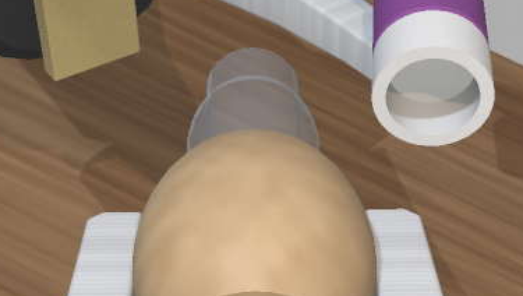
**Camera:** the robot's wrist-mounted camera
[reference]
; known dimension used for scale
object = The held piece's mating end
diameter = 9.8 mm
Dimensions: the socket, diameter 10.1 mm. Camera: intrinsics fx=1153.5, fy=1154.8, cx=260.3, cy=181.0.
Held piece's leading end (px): x=252, y=85
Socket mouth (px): x=432, y=97
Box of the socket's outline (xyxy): [385, 58, 480, 134]
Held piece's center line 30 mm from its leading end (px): x=254, y=268
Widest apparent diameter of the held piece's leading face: 86 px
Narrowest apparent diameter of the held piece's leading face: 73 px
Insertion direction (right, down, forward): [0.09, -0.64, 0.77]
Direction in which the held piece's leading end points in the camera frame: [-0.01, -0.60, 0.80]

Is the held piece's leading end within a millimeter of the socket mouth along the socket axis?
Yes
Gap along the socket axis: 0.7 mm
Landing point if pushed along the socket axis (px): x=253, y=81

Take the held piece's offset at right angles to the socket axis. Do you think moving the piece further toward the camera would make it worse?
Yes

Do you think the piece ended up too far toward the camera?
Yes

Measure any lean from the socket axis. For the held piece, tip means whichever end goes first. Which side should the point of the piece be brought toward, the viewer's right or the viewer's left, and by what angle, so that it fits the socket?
The viewer's right, 5.6°

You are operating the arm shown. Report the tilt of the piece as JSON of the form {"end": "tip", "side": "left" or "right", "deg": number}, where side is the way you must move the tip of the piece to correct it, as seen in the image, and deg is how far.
{"end": "tip", "side": "right", "deg": 5.6}

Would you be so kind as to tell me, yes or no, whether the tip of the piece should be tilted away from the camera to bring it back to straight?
No

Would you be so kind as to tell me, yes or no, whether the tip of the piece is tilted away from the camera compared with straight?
Yes
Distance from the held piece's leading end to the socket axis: 19.5 mm
